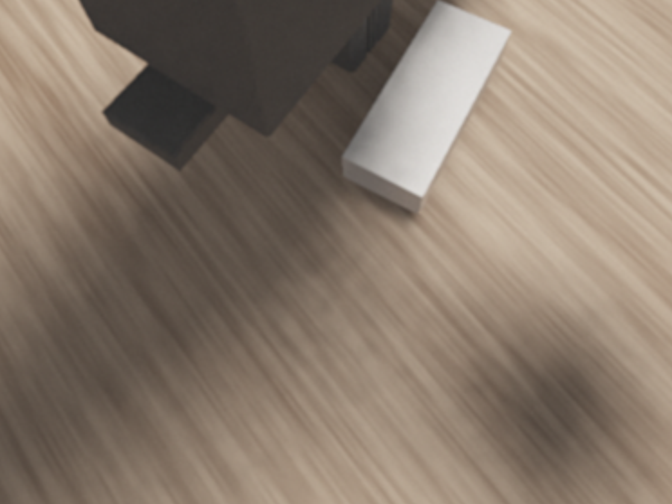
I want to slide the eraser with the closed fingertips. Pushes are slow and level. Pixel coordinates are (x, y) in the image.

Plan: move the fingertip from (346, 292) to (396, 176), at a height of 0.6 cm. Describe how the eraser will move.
It slides along with almost no turn.
